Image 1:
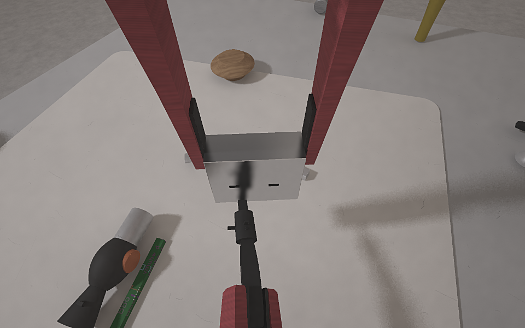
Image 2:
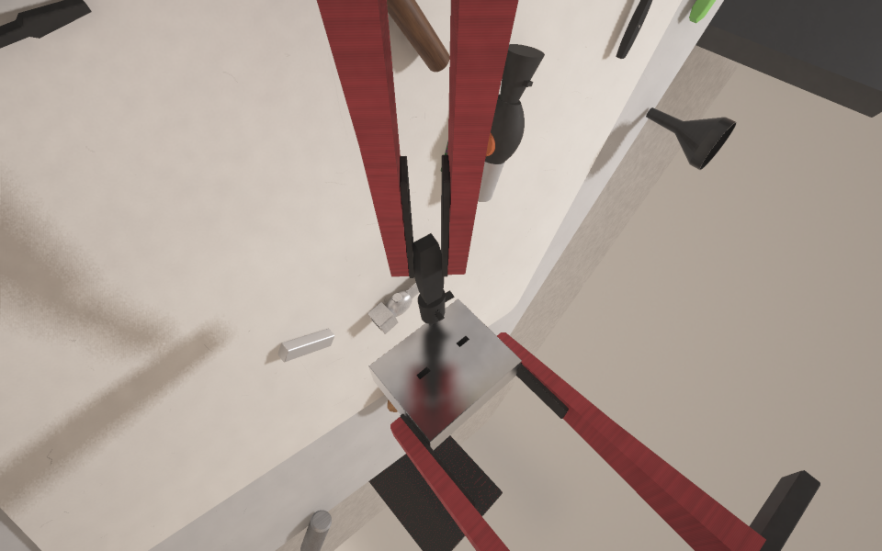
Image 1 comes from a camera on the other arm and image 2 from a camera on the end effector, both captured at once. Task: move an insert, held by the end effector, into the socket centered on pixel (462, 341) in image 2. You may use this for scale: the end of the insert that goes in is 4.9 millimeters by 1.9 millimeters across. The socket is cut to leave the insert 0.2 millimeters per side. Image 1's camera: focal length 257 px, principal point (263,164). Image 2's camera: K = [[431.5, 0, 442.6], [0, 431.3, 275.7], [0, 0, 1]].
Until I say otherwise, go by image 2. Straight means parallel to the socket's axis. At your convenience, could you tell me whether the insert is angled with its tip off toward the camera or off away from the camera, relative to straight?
Away

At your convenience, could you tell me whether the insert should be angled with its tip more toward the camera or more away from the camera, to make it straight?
Toward

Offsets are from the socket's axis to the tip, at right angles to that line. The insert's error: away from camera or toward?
Away from the camera.

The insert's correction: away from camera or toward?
Toward the camera.

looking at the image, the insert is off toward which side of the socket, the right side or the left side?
the left side

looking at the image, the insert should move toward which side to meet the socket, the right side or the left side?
the right side

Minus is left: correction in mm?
12 mm

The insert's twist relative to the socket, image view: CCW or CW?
CW

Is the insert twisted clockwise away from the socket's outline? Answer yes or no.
Yes

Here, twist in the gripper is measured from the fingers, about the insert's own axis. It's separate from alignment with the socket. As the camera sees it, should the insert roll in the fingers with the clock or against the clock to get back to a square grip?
with the clock

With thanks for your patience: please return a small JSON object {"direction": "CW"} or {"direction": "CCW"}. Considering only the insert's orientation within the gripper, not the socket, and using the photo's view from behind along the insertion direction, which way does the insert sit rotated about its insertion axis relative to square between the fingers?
{"direction": "CCW"}

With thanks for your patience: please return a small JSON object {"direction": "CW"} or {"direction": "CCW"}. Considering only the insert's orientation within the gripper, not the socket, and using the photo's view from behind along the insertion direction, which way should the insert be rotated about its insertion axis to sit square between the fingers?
{"direction": "CW"}
